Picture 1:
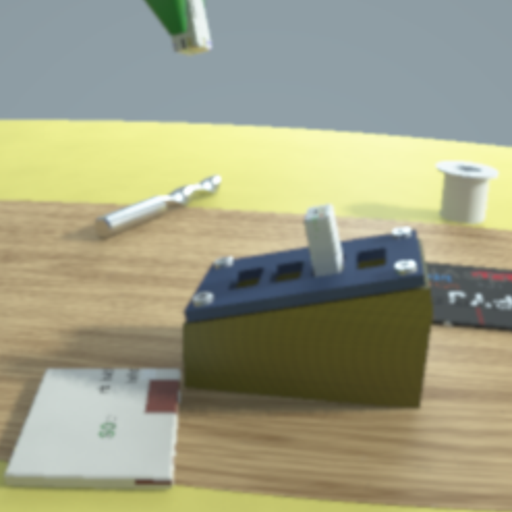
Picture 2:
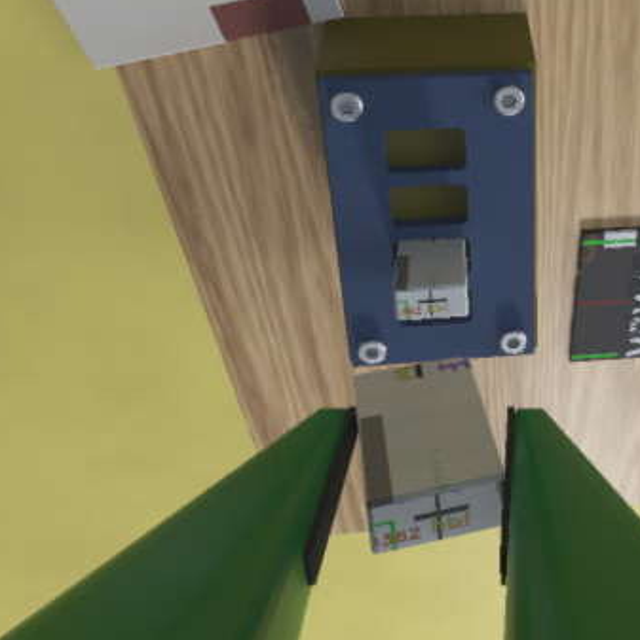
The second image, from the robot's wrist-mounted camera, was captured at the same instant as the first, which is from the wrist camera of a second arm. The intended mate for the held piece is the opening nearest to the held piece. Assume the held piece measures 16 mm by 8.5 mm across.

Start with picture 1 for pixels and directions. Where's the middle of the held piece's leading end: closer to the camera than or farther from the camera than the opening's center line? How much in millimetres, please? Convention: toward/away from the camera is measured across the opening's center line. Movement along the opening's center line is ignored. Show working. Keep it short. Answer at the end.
Picture 1: leading end at (193, 51), opening at (246, 278)
Picture 2: leading end at (413, 386), opening at (425, 150)
Let g be the gap along the axis, d the offset away from picture 1's camera, and s the offset to the right in picture 1
s ≈ 0.8 mm
In picture 1 it looks 74.0 mm out along the axis: 0.95 g + 0.32 d = 74.0
In picture 2 it looks -0.2 mm across the axis (right is positive): 0.94 d + 0.33 s = -0.2
Solving: g = 78.1 mm, d = -0.5 mm
Answer: closer, 0.5 mm
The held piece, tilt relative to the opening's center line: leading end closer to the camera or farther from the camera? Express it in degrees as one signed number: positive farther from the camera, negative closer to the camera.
-9
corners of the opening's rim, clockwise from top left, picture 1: (236, 271), (265, 266), (257, 285), (226, 290)
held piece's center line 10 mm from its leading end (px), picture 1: (187, 21)
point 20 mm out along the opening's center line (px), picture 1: (233, 223)
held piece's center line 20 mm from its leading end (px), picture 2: (435, 497)
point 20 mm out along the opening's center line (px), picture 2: (423, 191)
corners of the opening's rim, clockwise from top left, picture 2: (382, 130), (464, 127), (466, 170), (386, 173)
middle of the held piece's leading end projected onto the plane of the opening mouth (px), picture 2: (424, 154)
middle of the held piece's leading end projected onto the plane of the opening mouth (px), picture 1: (248, 278)
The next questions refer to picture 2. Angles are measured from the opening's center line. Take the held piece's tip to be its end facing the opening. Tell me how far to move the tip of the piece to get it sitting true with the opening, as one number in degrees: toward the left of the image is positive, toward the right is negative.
-9°
